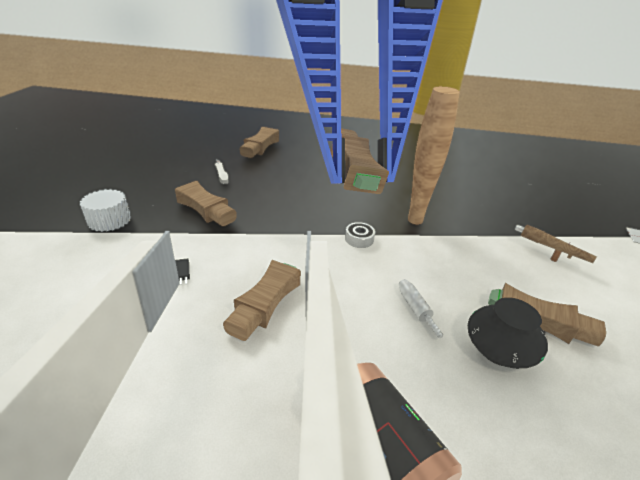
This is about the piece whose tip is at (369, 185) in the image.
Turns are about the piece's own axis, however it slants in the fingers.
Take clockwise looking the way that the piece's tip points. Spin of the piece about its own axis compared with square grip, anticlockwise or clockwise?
Anticlockwise
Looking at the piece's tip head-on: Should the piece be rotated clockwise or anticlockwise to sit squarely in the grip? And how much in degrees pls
Anticlockwise, 10°
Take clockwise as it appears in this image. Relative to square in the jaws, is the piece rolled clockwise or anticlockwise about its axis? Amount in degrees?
Clockwise, 10°
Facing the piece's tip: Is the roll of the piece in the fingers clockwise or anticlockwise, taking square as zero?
Clockwise
